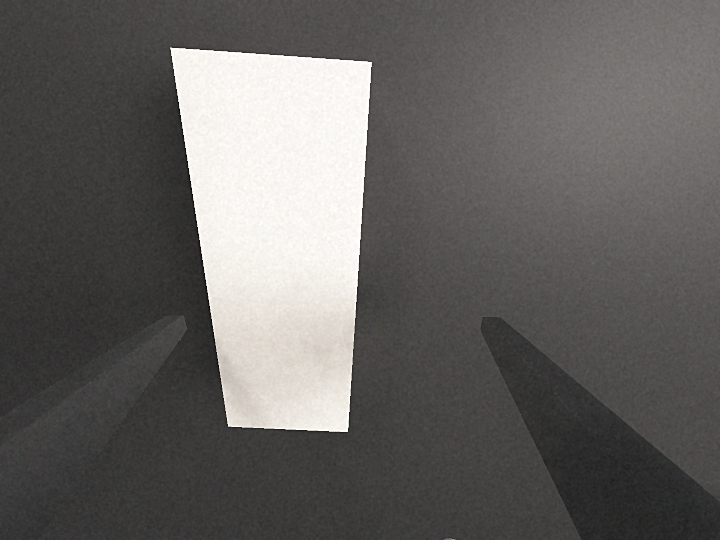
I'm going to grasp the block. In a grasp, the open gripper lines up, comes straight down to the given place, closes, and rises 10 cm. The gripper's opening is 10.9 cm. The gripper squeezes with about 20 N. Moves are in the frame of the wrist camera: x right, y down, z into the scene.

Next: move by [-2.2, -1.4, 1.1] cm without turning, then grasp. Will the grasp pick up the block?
Yes

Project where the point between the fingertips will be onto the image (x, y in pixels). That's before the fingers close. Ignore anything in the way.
[282, 284]

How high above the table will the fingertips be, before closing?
3.3 cm

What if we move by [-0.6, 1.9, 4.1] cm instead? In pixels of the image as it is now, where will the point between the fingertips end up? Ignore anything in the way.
[328, 347]

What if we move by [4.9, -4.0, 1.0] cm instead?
[456, 219]
